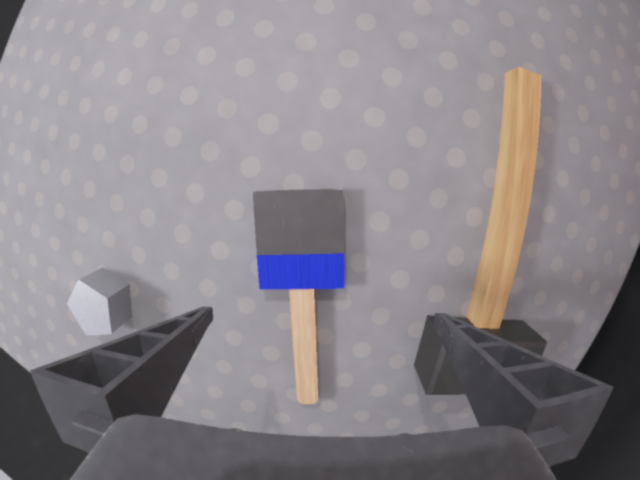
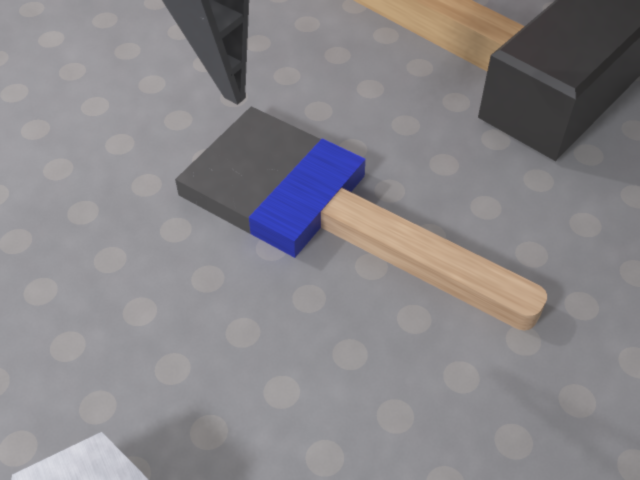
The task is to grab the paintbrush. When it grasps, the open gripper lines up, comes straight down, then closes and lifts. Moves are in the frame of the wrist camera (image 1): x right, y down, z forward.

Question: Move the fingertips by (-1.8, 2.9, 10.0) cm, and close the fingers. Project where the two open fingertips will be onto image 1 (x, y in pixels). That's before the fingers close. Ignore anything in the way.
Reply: (232, 320) and (366, 325)

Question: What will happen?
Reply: It's held firmly, and lifts cleanly.
